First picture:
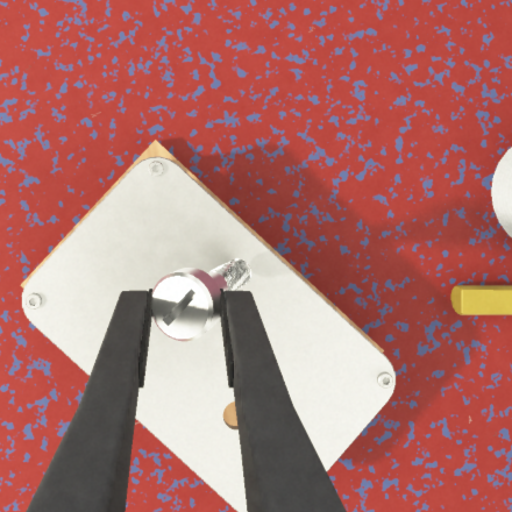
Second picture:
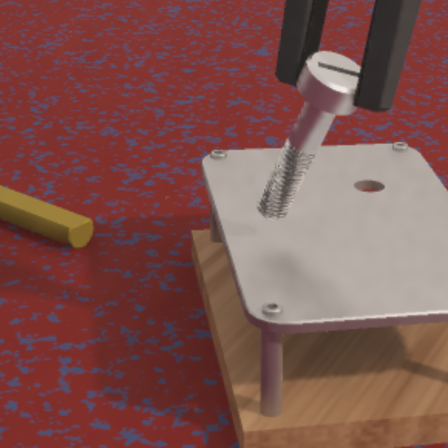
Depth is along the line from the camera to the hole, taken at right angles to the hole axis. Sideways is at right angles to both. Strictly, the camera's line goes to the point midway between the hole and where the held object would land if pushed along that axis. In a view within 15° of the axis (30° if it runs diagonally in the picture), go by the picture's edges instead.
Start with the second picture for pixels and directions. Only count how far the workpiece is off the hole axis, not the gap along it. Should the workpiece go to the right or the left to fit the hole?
It should go to the right.
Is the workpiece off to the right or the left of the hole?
It's off to the left.
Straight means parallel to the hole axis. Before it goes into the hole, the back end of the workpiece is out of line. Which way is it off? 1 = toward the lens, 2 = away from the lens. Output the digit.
1
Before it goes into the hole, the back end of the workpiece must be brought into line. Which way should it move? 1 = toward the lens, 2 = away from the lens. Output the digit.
2
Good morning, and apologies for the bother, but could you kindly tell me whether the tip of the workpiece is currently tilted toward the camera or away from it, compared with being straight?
Away
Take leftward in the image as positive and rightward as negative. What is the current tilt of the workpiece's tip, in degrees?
21°
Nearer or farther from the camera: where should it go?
farther
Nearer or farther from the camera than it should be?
nearer
